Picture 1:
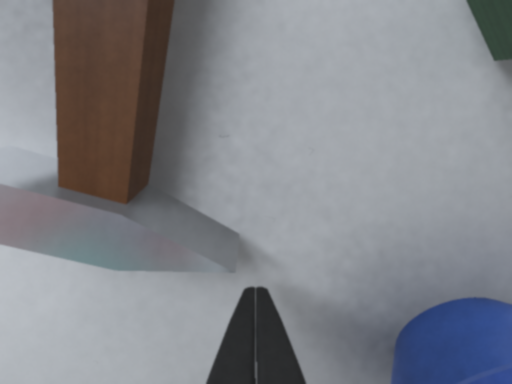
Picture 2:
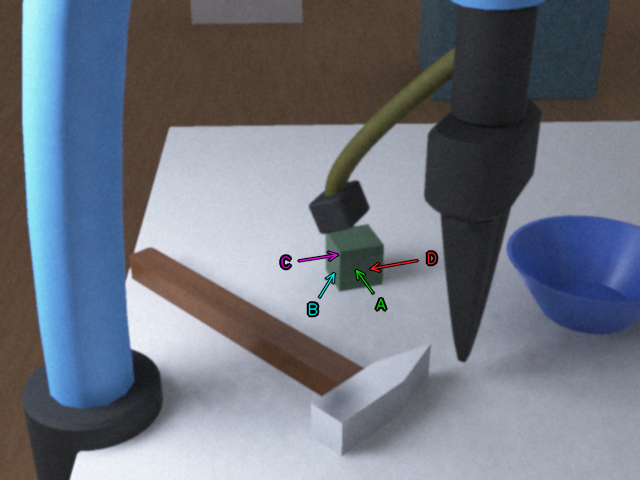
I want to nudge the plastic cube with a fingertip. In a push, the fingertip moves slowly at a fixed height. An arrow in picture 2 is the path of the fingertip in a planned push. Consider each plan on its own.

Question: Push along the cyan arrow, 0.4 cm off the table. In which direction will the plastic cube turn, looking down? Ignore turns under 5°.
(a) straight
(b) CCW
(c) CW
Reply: c

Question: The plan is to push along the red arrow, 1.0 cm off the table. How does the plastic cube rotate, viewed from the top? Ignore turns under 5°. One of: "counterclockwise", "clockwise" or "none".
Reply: clockwise
